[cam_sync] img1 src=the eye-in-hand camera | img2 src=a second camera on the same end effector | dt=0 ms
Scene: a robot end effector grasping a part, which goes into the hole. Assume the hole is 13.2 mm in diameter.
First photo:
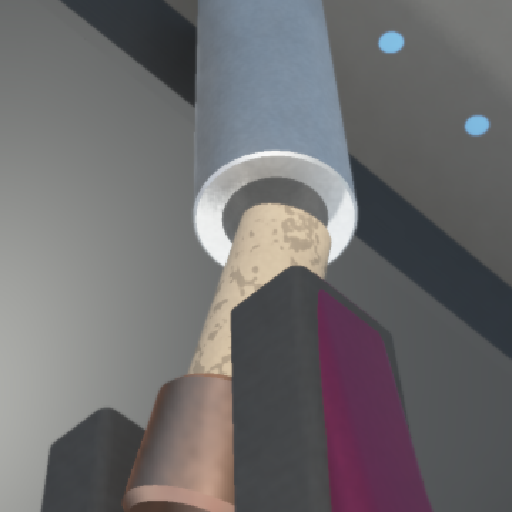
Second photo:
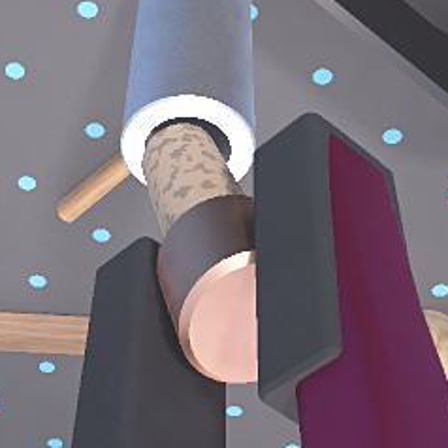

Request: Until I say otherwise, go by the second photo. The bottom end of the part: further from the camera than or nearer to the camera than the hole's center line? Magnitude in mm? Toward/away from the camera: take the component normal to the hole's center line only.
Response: Nearer, 0.2 mm

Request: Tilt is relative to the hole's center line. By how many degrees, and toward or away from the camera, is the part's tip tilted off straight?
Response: 16 degrees, away from the camera.

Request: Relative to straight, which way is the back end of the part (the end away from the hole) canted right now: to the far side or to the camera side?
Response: Camera side

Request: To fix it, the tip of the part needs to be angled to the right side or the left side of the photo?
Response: It needs to be angled to the right side.

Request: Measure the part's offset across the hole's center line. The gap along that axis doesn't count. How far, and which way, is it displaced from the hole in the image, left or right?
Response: 1.2 mm left

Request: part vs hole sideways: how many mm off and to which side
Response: 1.2 mm, left
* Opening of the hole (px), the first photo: (275, 219)
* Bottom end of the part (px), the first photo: (285, 233)
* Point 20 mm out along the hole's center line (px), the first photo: (283, 338)
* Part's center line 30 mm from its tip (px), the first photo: (220, 464)
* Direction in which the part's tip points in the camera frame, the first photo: [0.30, -0.67, 0.68]
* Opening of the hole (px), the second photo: (187, 149)
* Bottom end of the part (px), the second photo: (179, 159)
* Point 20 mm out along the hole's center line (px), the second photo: (182, 258)
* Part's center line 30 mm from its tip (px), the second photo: (234, 280)
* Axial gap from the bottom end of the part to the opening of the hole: 2.3 mm
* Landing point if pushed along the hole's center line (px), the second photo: (179, 148)
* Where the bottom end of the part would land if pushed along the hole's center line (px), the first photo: (284, 221)

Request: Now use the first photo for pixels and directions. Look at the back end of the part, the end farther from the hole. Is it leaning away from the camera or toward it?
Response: Away

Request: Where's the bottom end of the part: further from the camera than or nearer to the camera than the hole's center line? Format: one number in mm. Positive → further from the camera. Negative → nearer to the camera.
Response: 0.4

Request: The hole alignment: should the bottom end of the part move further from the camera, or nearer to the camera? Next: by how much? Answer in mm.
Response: Nearer, 0.4 mm
